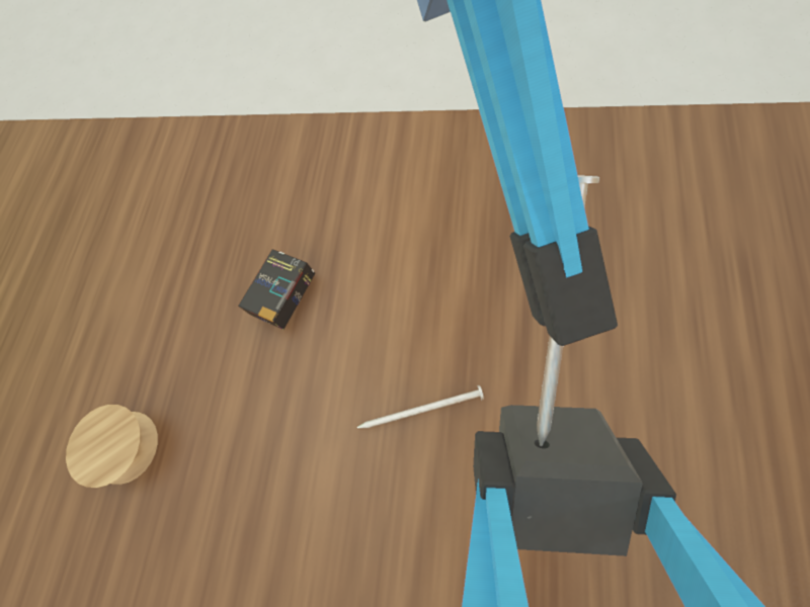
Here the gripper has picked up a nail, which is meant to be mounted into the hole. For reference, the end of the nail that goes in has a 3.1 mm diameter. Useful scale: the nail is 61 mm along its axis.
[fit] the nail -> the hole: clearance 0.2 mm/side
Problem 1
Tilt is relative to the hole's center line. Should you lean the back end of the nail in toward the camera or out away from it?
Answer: toward
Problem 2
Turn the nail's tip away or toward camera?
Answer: away
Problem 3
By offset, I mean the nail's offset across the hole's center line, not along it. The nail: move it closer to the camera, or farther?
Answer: Farther
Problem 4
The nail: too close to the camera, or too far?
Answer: Too close
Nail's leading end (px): [540, 445]
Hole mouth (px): [541, 443]
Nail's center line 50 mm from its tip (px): [572, 231]
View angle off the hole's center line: 55.3 degrees
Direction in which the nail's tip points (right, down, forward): [-0.03, 0.95, 0.31]
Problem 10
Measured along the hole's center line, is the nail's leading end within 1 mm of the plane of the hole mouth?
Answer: Yes
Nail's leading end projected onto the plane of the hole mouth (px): [540, 447]
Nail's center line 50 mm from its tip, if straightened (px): [567, 231]
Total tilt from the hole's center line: 2.1 degrees
